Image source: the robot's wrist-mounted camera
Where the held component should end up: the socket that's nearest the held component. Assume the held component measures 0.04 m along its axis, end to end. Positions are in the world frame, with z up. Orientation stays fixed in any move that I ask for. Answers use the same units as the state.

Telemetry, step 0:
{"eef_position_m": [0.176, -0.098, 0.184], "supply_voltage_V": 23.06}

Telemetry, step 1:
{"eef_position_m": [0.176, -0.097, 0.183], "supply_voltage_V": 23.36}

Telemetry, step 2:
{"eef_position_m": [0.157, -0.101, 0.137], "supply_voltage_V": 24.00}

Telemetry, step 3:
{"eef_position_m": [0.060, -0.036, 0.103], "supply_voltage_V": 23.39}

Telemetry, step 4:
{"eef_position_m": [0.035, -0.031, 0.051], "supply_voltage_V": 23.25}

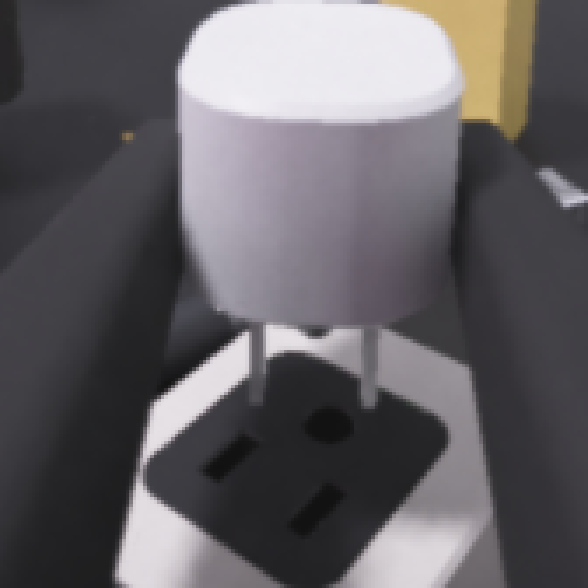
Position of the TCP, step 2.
[0.157, -0.101, 0.137]
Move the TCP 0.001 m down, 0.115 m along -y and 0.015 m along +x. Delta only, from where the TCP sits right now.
[0.015, -0.115, -0.001]
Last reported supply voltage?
23.25 V
